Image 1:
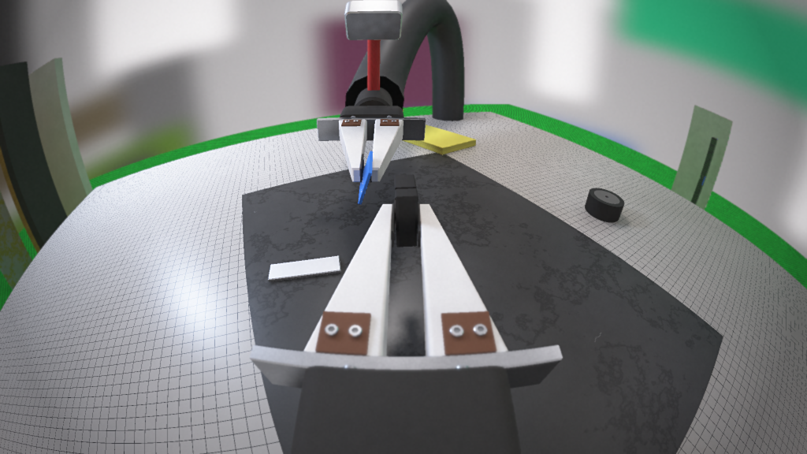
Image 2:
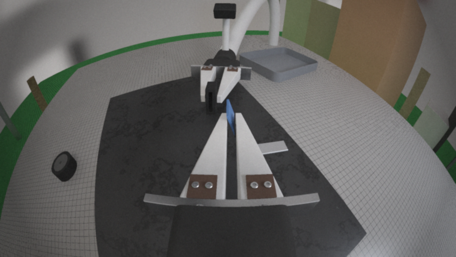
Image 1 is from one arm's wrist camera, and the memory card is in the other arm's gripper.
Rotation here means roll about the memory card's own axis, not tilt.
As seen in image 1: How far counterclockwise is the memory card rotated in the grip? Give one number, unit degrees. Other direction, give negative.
-18
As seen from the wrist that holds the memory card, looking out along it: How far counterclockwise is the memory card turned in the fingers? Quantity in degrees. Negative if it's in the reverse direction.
18
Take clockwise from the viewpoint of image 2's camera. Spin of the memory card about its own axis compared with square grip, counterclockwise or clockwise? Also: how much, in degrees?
18° counterclockwise
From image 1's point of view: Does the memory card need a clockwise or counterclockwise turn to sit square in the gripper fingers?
Counterclockwise
